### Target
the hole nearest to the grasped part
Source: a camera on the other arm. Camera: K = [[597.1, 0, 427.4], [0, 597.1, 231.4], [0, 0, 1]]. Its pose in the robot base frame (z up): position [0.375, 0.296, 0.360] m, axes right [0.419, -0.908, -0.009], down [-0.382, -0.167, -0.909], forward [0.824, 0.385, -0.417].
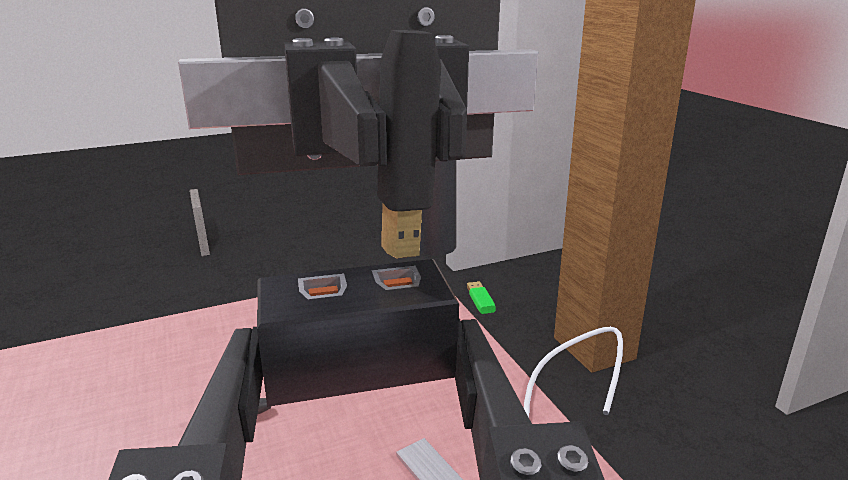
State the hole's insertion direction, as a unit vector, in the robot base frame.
[-0.01, 0.01, -1.00]

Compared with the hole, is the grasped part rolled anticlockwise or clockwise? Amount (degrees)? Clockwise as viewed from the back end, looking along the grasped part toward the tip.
anticlockwise, 7 deg

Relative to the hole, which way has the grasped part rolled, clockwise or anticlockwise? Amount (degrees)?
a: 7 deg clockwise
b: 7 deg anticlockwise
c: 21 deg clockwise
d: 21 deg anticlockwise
b

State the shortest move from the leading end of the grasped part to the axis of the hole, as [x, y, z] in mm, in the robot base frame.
[-2.8, -0.1, 0.0]

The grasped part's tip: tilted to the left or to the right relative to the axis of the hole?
left

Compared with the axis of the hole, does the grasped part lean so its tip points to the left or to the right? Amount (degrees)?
left, 3 deg

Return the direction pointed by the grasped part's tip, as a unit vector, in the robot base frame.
[-0.07, 0.04, -1.00]

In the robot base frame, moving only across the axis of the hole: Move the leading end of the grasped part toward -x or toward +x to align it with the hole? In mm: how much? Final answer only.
-x, 3 mm

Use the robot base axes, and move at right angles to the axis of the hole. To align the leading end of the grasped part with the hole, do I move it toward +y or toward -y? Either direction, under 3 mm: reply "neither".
neither

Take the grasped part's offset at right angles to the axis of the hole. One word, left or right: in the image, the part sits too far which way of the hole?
right

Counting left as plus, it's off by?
-1 mm

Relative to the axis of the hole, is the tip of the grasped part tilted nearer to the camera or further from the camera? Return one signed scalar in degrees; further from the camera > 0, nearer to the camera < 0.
-2

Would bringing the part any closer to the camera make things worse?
No

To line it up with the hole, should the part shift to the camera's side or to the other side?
the camera's side
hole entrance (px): (397, 277)
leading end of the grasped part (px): (402, 251)
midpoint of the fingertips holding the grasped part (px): (414, 138)
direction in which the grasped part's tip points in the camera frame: [-0.05, 0.93, 0.38]
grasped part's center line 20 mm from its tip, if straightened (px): (401, 168)
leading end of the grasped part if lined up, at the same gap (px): (397, 256)
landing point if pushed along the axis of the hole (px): (402, 272)
